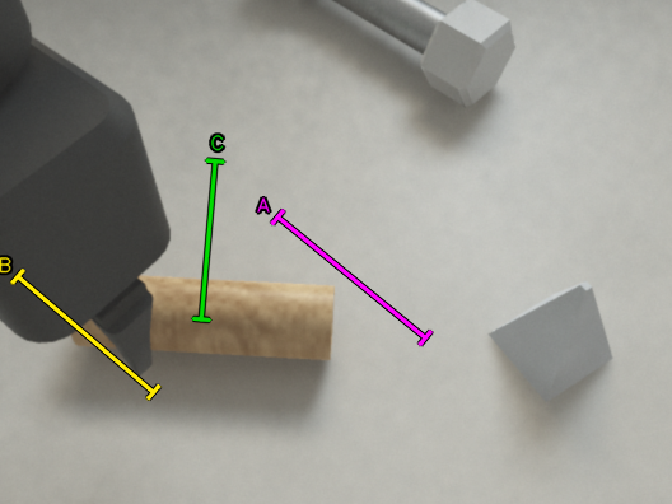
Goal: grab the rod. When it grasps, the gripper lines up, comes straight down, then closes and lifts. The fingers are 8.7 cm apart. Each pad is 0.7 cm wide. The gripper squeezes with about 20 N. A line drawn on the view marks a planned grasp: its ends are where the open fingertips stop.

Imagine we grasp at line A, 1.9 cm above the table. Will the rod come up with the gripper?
No
